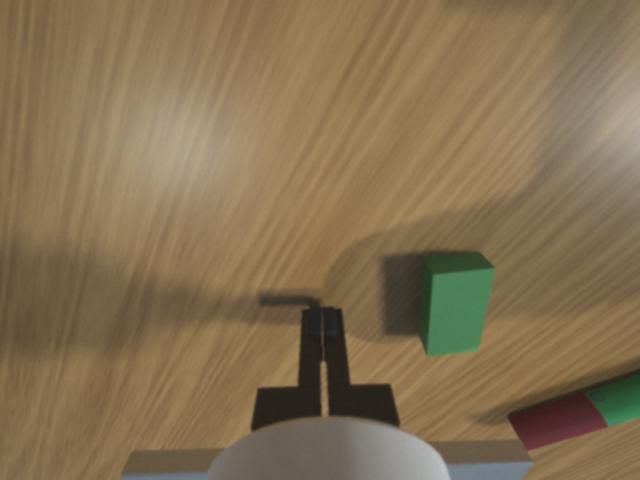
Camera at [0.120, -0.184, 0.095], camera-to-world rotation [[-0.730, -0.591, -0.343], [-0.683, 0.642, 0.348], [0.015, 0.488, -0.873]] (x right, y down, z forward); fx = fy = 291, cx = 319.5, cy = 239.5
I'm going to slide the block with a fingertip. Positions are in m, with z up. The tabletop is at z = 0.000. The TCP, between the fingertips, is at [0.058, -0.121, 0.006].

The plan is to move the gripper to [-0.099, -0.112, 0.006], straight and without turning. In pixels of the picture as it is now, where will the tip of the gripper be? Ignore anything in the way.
[499, 455]

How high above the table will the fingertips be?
0.006 m

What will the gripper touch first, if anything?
Nothing
